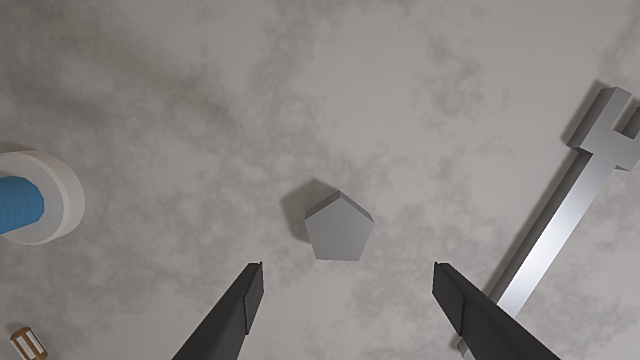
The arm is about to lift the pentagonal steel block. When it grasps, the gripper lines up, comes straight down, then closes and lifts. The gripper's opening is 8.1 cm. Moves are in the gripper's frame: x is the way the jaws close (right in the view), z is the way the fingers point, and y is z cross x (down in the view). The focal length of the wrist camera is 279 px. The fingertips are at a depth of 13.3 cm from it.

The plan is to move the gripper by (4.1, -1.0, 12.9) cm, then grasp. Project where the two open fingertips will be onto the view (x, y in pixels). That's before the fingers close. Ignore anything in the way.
(337, 192) and (425, 191)

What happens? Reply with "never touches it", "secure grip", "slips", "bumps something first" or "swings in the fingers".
bumps something first

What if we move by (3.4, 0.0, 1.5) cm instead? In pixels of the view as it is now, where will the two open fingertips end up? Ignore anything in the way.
(333, 262) and (488, 262)

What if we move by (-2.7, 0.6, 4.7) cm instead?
(238, 246) and (362, 246)

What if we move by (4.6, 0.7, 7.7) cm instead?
(347, 230) and (456, 230)
